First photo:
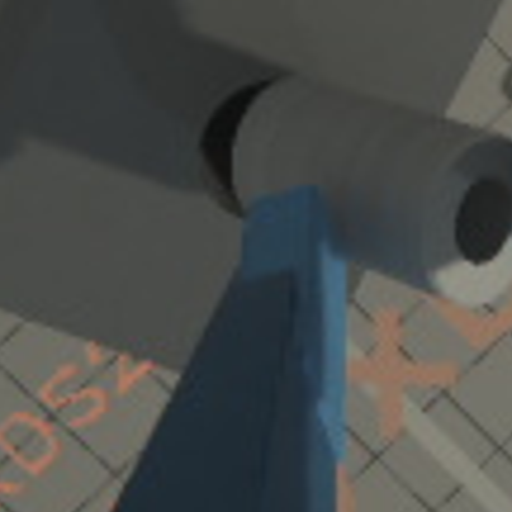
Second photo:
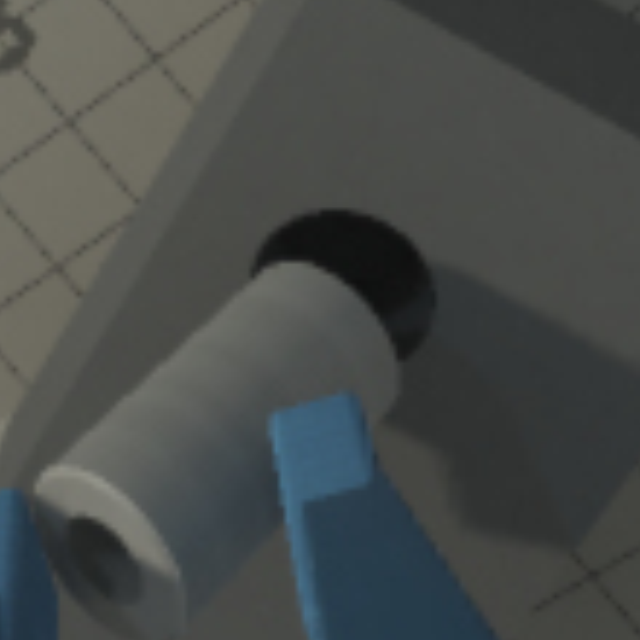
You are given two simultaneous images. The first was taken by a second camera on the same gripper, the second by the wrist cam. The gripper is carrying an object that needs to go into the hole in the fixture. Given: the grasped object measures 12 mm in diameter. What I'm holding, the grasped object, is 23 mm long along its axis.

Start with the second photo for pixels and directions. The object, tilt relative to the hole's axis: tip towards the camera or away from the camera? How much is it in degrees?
13 degrees towards

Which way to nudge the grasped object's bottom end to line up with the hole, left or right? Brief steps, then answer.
Tip at [323, 341], hole at [341, 294]
Gap along the axis ≈ 3.3 mm
Pushed straight in, it lands at [326, 314]
Its miss has a component of 12.5 px left
Scale that way ≈ 14.7 px/mm
Offset = 12.5 / 14.7 = 0.9 mm
Answer: right

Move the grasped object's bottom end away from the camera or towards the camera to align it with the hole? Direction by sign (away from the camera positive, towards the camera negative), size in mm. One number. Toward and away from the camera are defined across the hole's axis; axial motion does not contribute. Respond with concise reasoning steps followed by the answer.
The second photo: tip at [323, 341], hole at [341, 294]
The first photo: tip at [290, 151], hole at [273, 151]
Let g be the gap along the axis, d the offset away from the second photo's camera, and s the offset to the right in the second photo
s ≈ -0.8 mm
In the second photo it looks 3.1 mm out along the axis: 0.51 g + 0.86 d = 3.1
In the first photo it looks 0.4 mm out along the axis: 0.48 g - 0.84 d - 0.26 s = 0.4
Solving: g = 3.3 mm, d = 1.7 mm
Answer: -1.7

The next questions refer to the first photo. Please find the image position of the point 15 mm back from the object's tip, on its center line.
[411, 194]

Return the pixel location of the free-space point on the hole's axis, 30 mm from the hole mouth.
[331, 373]

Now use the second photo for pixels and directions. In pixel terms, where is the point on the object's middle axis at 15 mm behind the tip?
[186, 478]

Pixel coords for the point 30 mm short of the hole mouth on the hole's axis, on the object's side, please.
[308, 592]

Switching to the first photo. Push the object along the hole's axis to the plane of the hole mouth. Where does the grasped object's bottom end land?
[284, 131]
